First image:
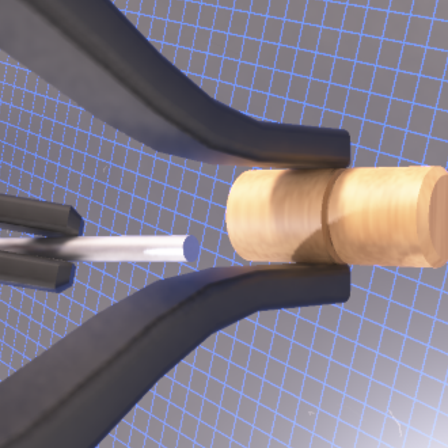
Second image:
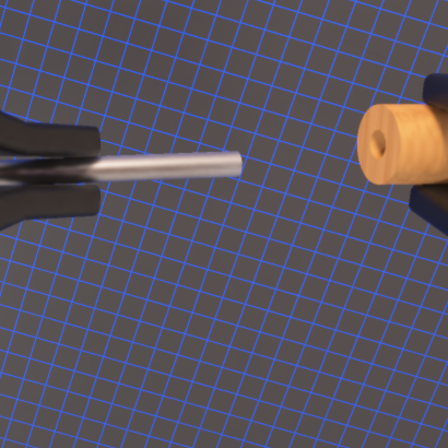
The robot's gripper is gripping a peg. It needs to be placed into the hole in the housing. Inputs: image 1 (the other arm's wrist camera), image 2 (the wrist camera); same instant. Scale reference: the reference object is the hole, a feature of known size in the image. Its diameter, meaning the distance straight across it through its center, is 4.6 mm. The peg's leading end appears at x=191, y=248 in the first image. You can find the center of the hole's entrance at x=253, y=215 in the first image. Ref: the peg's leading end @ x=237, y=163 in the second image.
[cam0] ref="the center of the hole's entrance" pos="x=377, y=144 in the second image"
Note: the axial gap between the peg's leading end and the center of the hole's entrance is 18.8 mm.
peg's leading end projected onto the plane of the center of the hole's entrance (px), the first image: x=291, y=251

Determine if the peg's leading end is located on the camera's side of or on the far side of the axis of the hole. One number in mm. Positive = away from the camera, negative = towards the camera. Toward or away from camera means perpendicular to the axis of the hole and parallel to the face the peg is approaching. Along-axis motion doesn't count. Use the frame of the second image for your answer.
11

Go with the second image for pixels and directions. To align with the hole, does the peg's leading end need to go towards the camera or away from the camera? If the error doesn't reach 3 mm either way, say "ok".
towards
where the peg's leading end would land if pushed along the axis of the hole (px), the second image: x=343, y=162
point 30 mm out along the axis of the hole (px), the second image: x=192, y=145

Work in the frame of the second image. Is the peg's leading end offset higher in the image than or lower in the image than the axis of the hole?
lower

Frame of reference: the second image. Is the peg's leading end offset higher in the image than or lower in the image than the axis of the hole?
lower
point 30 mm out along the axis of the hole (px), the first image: x=93, y=214
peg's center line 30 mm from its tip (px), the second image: x=59, y=170

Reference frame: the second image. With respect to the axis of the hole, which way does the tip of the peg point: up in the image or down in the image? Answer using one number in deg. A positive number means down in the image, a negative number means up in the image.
-2
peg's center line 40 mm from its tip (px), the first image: x=13, y=249

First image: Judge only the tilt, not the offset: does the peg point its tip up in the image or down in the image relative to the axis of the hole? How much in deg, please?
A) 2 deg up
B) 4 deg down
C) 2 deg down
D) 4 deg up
A

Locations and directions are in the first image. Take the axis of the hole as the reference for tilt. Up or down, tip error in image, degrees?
Up 2°

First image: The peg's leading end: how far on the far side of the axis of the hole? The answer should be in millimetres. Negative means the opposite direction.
10

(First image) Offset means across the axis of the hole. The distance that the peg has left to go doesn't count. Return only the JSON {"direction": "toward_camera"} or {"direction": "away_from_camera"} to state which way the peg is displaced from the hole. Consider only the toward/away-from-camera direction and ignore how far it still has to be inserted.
{"direction": "away_from_camera"}
